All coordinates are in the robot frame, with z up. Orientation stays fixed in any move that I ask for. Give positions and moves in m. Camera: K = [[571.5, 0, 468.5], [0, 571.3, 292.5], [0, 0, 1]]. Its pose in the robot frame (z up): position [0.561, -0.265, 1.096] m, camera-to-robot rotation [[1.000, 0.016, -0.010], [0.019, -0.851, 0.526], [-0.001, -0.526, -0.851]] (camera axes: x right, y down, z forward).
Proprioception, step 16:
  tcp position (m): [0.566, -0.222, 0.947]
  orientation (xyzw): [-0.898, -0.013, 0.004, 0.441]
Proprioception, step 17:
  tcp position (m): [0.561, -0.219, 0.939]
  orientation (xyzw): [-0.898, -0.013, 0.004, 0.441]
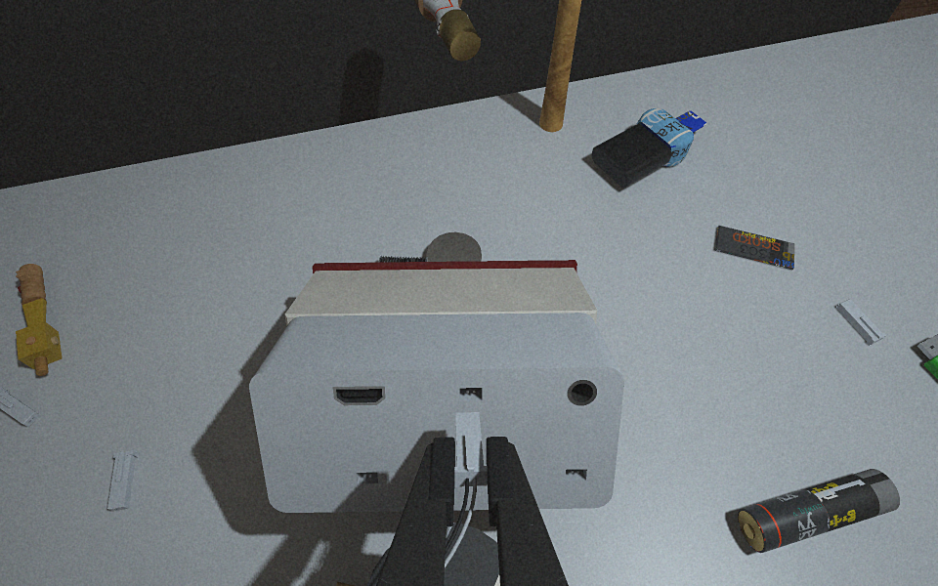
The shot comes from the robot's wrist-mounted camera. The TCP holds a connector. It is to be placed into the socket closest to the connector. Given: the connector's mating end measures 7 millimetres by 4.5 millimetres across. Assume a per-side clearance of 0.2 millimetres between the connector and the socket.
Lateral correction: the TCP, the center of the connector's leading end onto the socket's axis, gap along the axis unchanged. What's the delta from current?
[0.001, 0.000, 0.000]
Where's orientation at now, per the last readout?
[-0.898, -0.013, 0.004, 0.441]
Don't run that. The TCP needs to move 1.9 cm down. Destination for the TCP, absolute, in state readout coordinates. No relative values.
[0.561, -0.219, 0.920]
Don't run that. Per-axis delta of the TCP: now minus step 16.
[-0.005, 0.003, -0.008]
